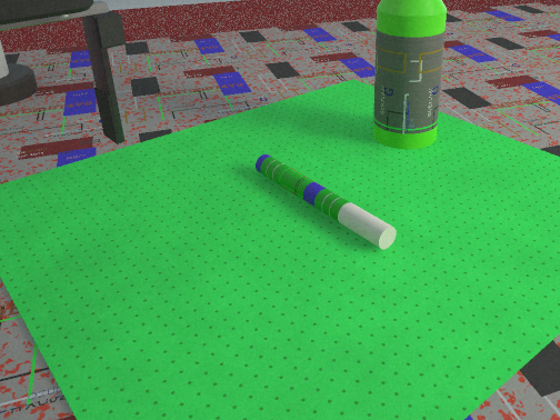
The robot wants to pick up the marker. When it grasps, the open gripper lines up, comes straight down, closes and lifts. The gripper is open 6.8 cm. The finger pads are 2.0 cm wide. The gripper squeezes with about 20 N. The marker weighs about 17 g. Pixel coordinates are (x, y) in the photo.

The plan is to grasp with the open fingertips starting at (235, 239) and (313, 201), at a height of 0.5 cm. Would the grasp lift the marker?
No.
